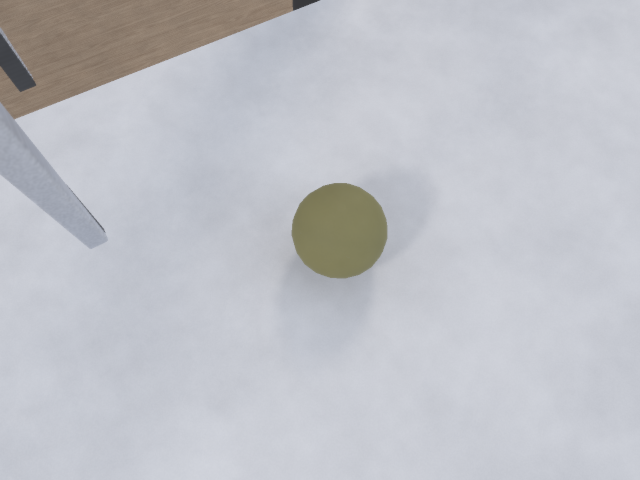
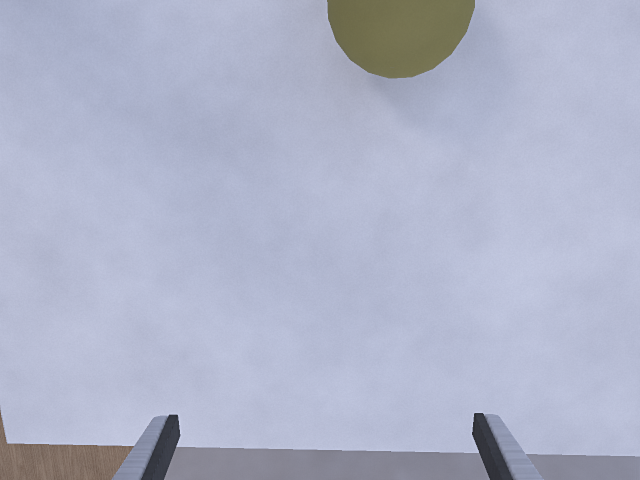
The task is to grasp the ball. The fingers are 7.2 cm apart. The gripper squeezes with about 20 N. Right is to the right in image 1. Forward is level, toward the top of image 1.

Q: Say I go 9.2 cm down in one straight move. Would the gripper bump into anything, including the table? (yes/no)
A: no
